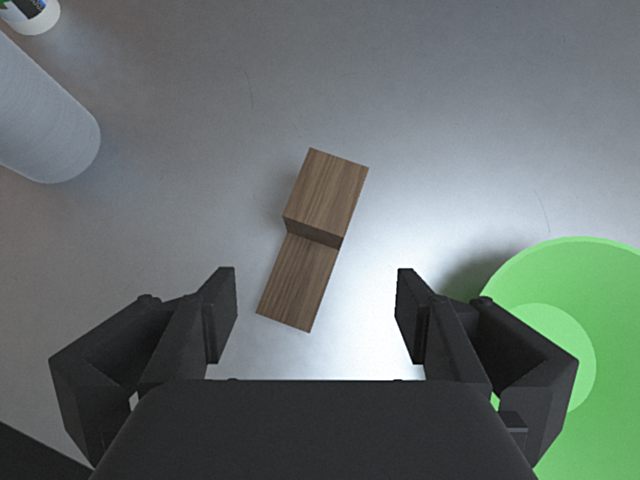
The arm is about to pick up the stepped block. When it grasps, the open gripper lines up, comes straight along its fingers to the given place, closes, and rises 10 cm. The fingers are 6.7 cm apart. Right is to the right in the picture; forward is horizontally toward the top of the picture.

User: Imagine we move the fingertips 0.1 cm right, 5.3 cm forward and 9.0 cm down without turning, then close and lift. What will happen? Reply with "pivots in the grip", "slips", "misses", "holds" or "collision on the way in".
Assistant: holds

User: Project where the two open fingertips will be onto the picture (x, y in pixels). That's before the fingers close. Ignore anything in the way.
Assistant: [269, 224] and [366, 224]
